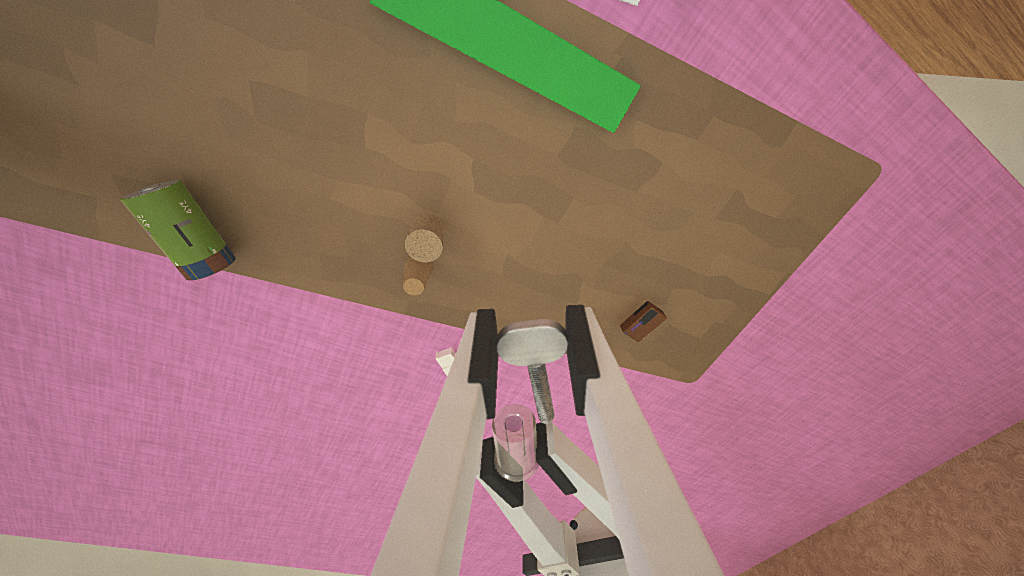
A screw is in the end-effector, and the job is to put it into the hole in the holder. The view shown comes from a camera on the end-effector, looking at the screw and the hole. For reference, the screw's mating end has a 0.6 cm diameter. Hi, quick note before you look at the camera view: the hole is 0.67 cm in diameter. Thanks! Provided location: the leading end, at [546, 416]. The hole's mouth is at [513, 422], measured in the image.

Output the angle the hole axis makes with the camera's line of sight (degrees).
35 degrees
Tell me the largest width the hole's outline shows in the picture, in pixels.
18 px
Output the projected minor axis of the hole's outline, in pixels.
16 px
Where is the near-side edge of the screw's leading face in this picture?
[547, 423]
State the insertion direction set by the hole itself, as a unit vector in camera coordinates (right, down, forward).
[0.06, 0.82, 0.58]
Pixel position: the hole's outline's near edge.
[513, 430]
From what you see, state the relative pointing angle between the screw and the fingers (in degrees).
91 degrees
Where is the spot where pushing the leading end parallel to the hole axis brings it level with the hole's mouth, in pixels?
[546, 419]
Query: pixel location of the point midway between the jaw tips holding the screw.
[531, 326]
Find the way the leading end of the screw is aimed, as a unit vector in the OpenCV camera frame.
[0.17, 0.81, 0.56]
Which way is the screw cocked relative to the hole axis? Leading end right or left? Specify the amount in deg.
right, 6 degrees
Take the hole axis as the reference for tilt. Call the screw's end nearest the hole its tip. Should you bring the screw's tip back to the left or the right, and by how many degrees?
The left, 6°
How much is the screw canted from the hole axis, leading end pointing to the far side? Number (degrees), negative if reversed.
-1
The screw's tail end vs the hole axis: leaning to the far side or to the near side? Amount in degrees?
far side, 1 degree
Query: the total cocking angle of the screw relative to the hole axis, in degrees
6 degrees
